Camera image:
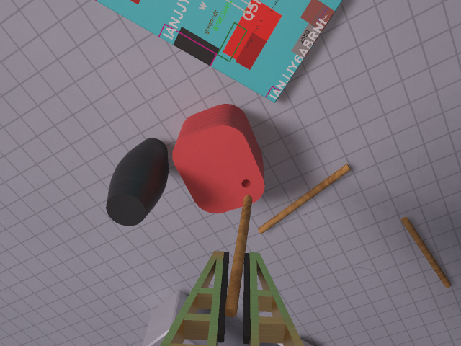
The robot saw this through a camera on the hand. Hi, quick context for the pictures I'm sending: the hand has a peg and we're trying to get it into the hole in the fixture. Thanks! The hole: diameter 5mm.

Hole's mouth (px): (246, 183)
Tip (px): (248, 198)
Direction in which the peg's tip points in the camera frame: [0.13, -0.50, 0.86]
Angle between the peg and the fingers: 5°
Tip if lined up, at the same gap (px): (246, 195)
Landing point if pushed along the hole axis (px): (248, 187)
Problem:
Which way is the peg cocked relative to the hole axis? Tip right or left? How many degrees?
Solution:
5° right
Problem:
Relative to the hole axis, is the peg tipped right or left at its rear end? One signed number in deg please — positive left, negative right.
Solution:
5
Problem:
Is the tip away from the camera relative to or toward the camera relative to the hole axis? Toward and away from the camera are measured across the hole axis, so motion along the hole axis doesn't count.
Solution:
Away
